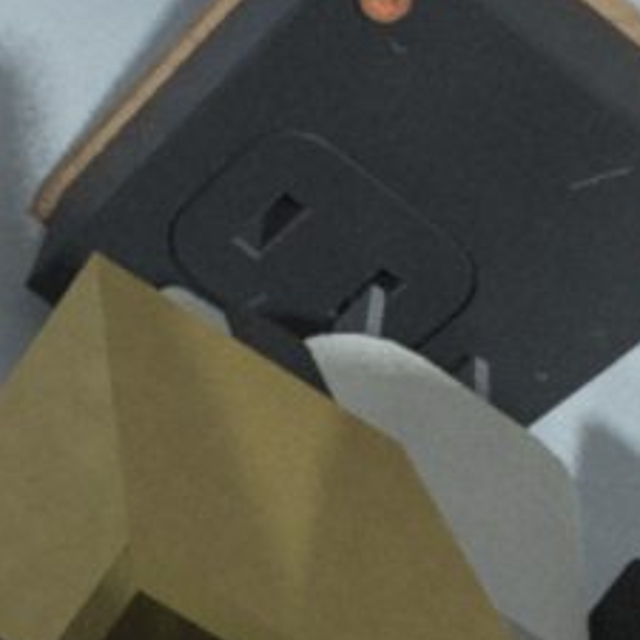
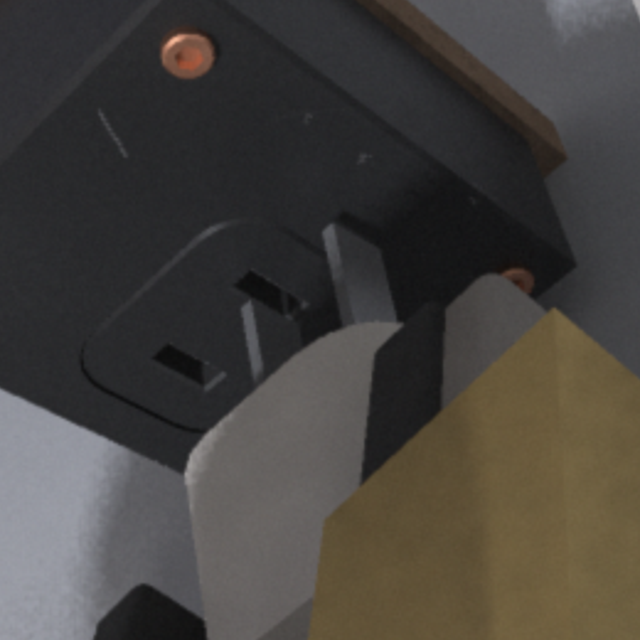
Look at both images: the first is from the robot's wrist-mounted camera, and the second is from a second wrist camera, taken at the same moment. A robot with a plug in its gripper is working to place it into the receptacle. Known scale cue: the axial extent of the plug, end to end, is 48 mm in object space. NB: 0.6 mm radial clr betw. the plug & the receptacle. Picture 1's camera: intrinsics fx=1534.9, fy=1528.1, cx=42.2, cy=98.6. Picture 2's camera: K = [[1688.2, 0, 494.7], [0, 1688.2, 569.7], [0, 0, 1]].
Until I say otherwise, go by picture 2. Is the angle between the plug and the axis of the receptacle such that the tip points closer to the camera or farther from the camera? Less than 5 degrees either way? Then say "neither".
neither
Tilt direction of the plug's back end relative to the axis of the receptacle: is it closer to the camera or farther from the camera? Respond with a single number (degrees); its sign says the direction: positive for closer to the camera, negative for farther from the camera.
-2
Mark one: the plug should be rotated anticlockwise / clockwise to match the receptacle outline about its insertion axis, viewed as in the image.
clockwise
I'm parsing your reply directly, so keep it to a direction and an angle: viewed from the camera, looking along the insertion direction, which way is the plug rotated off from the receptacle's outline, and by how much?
counterclockwise 4°
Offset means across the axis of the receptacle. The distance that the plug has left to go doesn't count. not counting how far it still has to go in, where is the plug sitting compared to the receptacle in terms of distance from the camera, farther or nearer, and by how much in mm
nearer, 7.4 mm
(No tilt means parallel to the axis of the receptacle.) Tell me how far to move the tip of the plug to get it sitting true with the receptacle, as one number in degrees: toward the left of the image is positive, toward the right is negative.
2°
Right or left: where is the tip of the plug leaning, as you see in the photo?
right
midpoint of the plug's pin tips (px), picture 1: (410, 341)
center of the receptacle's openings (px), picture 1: (319, 262)
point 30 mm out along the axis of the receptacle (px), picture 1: (295, 455)
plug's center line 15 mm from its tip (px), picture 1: (402, 432)
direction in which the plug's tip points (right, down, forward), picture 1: [0.26, -0.42, 0.87]
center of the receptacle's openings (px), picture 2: (227, 332)
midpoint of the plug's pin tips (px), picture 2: (309, 276)
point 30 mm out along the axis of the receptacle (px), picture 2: (277, 557)
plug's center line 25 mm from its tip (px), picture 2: (349, 469)
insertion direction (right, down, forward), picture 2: [-0.25, -0.79, 0.57]
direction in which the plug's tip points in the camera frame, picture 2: [-0.21, -0.81, 0.54]
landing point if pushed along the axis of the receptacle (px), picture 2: (305, 262)
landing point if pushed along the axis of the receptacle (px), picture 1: (411, 329)
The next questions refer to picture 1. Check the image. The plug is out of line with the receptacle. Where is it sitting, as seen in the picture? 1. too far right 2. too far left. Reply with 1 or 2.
1
